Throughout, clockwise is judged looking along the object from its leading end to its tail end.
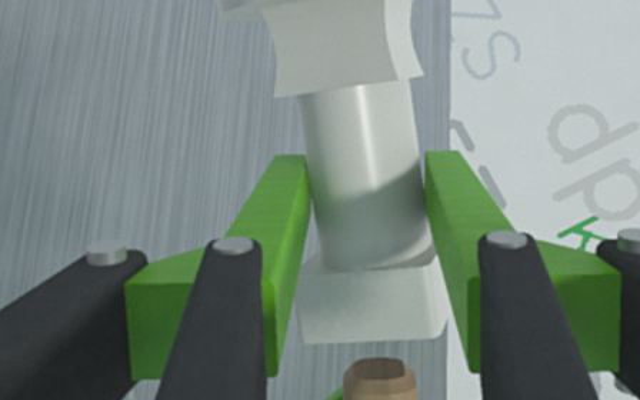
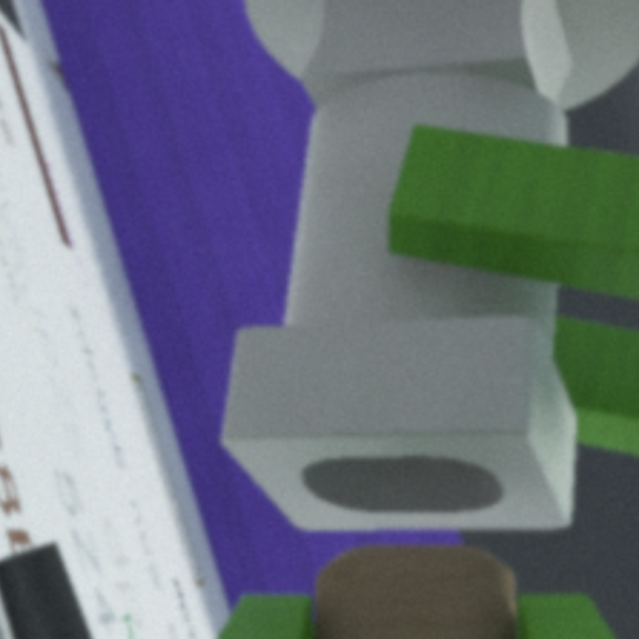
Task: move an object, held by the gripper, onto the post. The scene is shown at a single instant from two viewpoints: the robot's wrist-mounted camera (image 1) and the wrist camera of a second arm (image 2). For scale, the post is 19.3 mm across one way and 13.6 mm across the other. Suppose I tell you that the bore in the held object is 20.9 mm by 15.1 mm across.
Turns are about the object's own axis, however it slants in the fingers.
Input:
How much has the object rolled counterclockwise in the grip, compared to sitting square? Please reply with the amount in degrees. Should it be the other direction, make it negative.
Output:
14

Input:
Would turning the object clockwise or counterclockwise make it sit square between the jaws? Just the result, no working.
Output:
Clockwise
